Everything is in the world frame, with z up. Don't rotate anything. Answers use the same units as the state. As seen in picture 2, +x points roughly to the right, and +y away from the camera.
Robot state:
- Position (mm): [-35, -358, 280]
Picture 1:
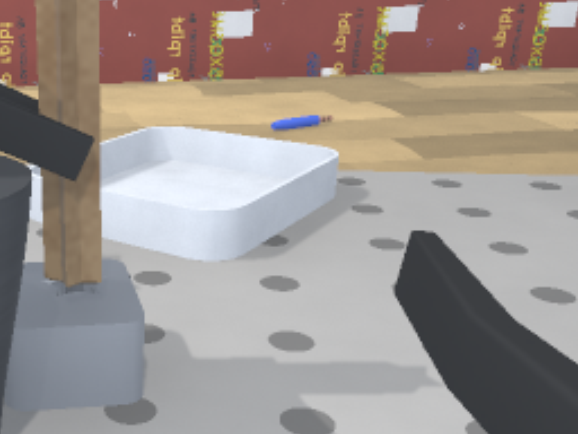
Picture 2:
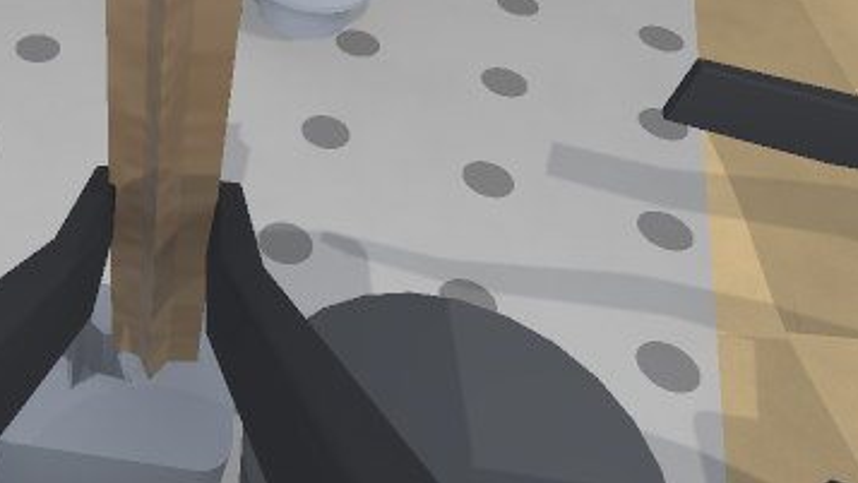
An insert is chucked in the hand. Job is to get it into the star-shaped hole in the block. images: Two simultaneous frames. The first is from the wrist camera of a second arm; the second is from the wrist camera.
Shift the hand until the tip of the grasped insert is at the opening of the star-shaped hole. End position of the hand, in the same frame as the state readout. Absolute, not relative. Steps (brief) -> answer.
Now at [-35, -358, 280]
Move by [-13, 1, -7]
x: -35 - 13 = -48
y: -358 + 1 = -357
z: 280 - 7 = 273
=> [-48, -357, 273]
